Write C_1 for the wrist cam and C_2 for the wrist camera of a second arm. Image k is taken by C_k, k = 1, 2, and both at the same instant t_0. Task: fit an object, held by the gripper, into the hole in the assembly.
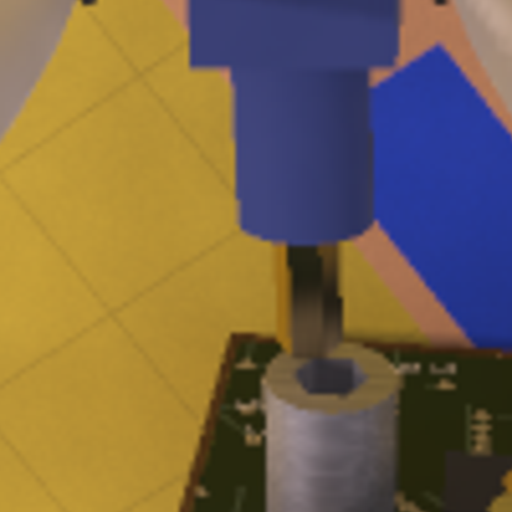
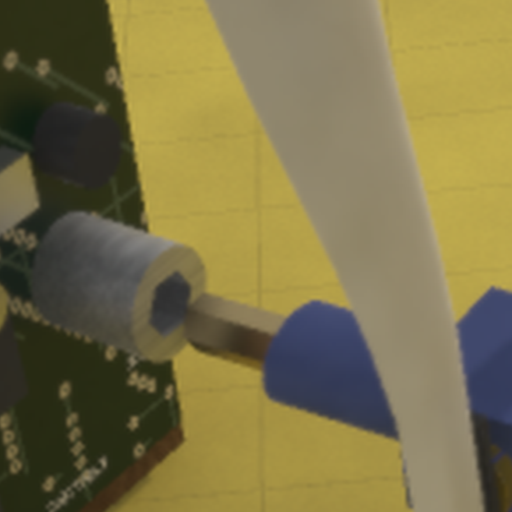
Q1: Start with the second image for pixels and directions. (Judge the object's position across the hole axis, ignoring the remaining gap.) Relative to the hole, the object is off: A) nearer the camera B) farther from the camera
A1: B

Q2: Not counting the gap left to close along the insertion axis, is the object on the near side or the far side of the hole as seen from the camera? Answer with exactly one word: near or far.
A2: far

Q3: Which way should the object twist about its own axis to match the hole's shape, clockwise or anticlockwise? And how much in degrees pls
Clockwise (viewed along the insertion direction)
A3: 2° clockwise

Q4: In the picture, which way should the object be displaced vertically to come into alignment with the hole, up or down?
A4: Up

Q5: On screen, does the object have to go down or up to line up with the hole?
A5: Up
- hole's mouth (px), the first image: [330, 376]
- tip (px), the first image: [310, 343]
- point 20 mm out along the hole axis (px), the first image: [330, 182]
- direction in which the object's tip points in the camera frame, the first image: [0.04, 0.97, 0.24]
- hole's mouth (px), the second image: [170, 304]
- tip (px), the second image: [198, 321]
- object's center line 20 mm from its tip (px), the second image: [352, 367]
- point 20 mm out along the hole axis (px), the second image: [322, 356]
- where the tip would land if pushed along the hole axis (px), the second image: [187, 317]
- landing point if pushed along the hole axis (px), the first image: [310, 357]

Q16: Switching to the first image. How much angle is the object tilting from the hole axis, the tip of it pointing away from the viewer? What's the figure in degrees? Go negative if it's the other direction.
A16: +1
